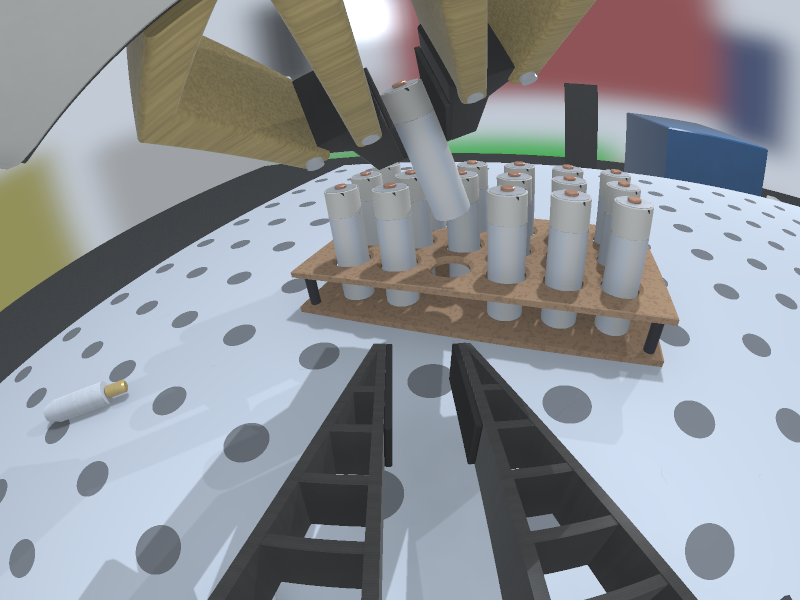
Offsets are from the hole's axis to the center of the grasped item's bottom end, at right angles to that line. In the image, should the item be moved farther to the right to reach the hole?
No

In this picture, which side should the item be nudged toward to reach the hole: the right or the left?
It should be nudged toward the left.

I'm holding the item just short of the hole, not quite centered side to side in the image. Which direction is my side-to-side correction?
Leftward.

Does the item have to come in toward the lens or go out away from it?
in

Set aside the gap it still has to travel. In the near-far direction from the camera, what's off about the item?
It's too far from the camera.

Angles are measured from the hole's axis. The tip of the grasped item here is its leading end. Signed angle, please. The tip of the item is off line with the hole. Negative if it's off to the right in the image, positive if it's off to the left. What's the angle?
-16°

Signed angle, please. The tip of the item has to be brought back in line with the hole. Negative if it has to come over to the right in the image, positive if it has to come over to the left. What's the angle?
16°

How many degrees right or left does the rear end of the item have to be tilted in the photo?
16° right.

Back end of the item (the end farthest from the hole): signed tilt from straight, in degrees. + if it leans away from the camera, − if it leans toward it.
-10°
